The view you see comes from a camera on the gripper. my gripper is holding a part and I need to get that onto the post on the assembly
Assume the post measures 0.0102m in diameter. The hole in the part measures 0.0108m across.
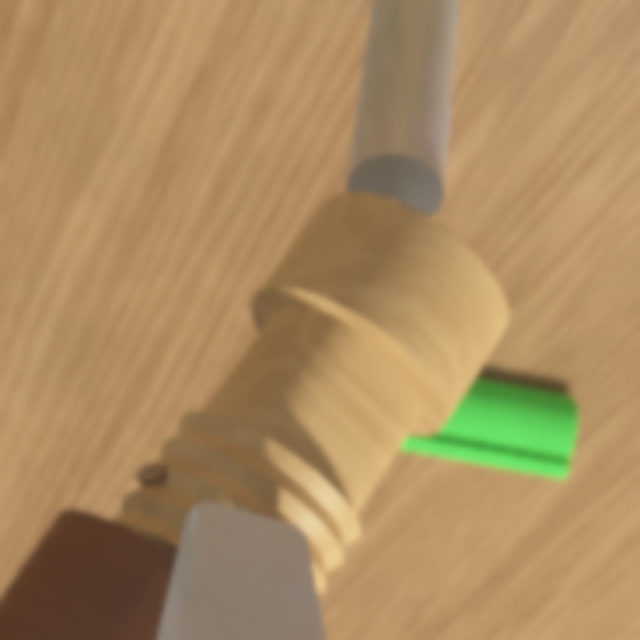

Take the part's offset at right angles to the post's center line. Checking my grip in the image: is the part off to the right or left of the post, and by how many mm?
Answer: Right, 3 mm
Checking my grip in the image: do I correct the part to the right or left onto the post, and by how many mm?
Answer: Left, 3 mm
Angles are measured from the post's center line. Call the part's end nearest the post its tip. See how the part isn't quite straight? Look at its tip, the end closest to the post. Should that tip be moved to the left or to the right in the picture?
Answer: Left
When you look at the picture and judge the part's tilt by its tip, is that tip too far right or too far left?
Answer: The tip is too far right.
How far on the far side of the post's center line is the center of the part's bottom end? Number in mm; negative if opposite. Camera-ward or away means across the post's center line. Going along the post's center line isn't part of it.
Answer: +1
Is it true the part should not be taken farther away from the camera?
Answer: Yes
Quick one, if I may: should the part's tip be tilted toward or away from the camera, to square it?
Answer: Away
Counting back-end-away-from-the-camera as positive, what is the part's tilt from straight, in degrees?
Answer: 15.3 degrees
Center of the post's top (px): (394, 192)
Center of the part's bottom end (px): (412, 268)
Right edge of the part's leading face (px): (508, 320)
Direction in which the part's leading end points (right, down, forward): [0.51, -0.77, 0.39]
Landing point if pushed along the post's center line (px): (418, 204)
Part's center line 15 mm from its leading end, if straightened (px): (401, 382)
